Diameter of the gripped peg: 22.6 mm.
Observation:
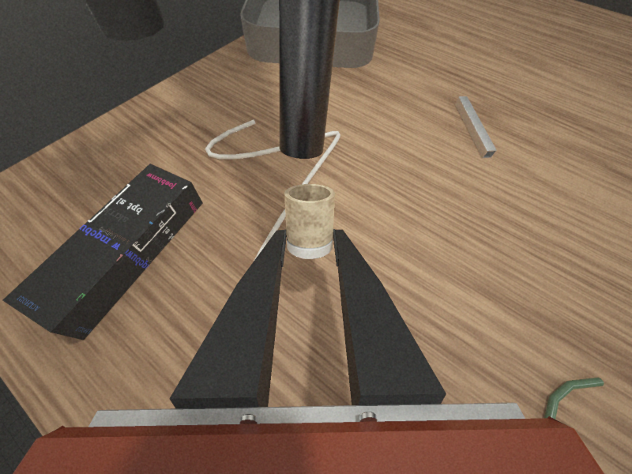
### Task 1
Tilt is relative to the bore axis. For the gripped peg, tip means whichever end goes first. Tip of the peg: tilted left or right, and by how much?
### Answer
Left by 4°
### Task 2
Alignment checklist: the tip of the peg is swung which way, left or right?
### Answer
left
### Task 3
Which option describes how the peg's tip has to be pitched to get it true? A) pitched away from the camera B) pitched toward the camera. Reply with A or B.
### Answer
B
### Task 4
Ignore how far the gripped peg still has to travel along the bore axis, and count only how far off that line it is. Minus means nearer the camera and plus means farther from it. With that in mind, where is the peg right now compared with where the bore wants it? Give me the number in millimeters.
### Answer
-3.6 mm
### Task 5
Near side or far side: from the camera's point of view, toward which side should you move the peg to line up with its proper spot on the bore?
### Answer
Far side
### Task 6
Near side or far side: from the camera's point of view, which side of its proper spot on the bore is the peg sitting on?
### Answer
Near side
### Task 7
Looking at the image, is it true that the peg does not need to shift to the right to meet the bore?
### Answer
No
